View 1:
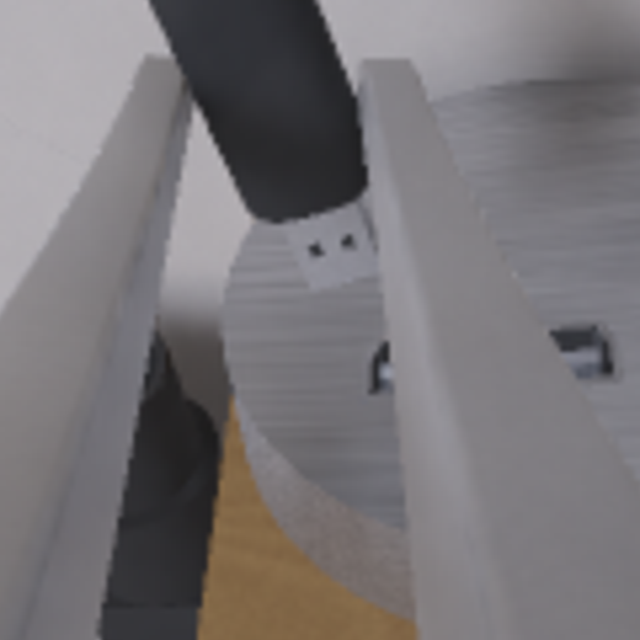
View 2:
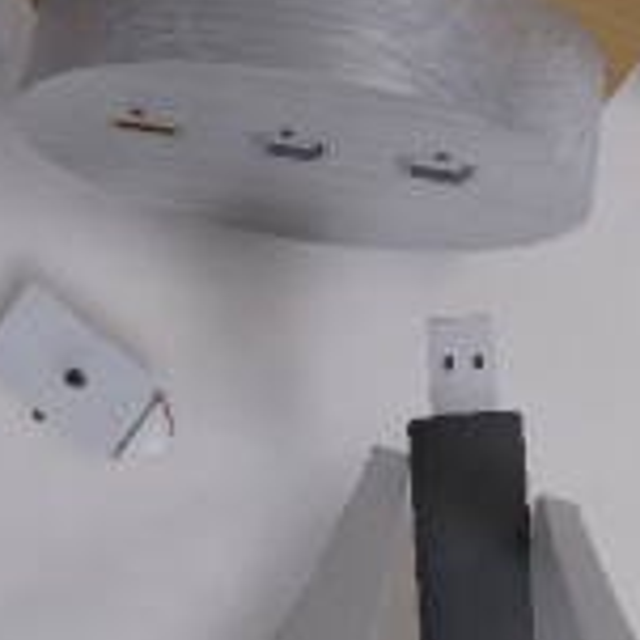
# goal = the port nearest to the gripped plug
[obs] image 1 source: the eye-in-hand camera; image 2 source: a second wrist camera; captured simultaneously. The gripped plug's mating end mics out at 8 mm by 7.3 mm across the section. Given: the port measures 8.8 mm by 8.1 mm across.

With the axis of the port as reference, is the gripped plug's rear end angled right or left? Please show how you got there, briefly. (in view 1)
Tip at (346, 260)
30 mm back along its center line: (253, 43)
If it were straight, that would be at (315, 31)
The difference has a component of 63.2 px left
At about 10.48 px/mm, that's 63.2 / 10.48 = 6.0 mm
Its rear end leans asin(6.0 / 30) = 12° that way, so its tip points right
Final answer: left

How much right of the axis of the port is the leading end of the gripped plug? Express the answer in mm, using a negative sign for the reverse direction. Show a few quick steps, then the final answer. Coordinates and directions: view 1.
Tip at (346, 260), port at (407, 366)
Gap along the axis ≈ 19.3 mm
Pushed straight in, it lands at (362, 378)
Its miss has a component of 46.5 px left
Scale that way ≈ 8.61 px/mm
Offset = 46.5 / 8.61 = 5.4 mm
Final answer: -5.4

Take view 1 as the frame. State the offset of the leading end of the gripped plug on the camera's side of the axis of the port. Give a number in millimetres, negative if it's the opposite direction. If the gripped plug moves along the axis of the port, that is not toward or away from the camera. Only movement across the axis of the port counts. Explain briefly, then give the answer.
View 1: tip at (346, 260), port at (407, 366)
View 2: tip at (458, 321), port at (435, 171)
Let g be the gap along the axis, d the offset away from view 1's camera, and s the offset to the right in view 1
s ≈ -5.4 mm
In view 1 it looks 12.1 mm out along the axis: 0.67 g + 0.74 d + 0.02 s = 12.1
In view 2 it looks 18.2 mm out along the axis: 0.96 g + 0.29 d + 0.01 s = 18.2
Solving: g = 19.3 mm, d = -1.0 mm
Final answer: 1.0

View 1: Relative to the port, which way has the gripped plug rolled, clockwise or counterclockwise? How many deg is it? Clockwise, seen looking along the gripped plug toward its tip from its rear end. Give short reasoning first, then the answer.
Across its tip, its midline runs from (311, 269) to (382, 250)
Matched to the port, that would run from (311, 267) to (382, 252)
So it's rolled about 4° counterclockwise
Final answer: counterclockwise, 4°

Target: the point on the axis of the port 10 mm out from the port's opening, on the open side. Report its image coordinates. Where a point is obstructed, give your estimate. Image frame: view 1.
(402, 307)

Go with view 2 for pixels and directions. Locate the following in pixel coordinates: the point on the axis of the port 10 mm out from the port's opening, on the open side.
(425, 245)

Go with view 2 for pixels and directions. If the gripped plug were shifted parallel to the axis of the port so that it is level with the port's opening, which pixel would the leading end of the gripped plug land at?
(477, 174)
